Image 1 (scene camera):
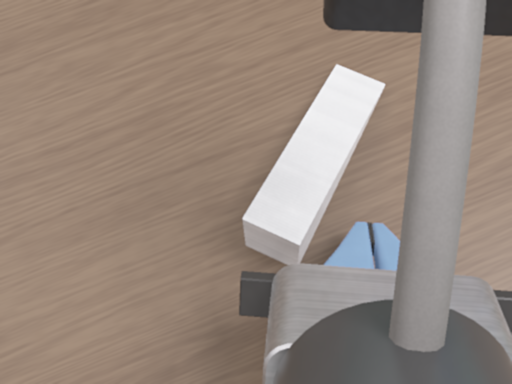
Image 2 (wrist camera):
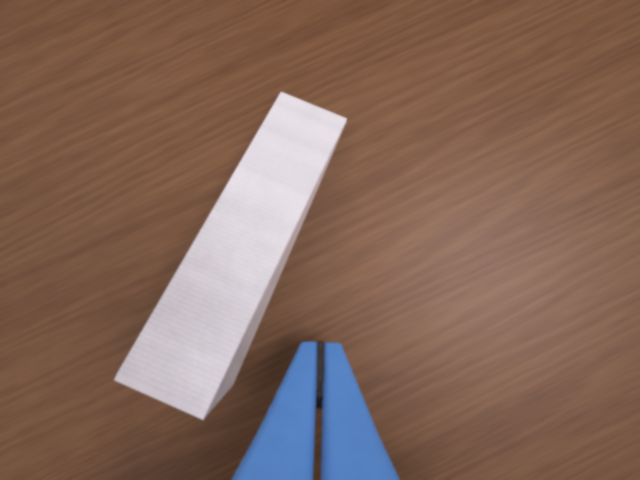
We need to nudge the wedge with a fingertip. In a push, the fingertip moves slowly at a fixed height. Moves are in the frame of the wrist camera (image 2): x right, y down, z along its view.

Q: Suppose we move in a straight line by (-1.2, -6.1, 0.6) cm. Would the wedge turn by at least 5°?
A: Yes
